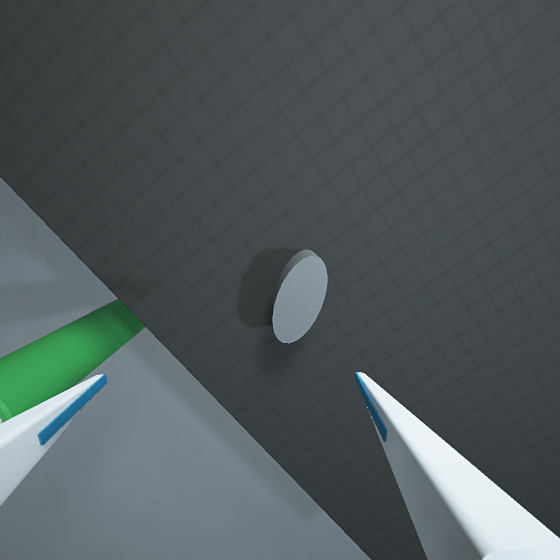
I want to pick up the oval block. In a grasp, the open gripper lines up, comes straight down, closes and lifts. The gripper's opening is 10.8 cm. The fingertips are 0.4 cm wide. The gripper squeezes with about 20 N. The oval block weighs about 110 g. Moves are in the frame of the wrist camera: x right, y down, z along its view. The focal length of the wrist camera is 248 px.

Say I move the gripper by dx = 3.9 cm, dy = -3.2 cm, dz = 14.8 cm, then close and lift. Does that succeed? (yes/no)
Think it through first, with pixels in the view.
Open fingertips: (245, 290) and (349, 289)
Their height above the table: 0.8 cm
Way in: clear.
The fingers overlap it by 3.6 cm from their tips.
Width at the pads: 4.4 cm
Once gripped, the pads press on it about 10° from head-on.
Weight: about 110 g
Center of mass: (297, 294), 0.0 cm horizontally from the middle of where it's gripped
The pads can hold that.
Answer: yes

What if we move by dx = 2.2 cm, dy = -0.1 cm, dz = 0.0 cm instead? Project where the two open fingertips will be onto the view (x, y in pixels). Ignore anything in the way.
(156, 374) and (404, 372)

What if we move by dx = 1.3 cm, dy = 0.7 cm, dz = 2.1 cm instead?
(160, 375) and (368, 373)
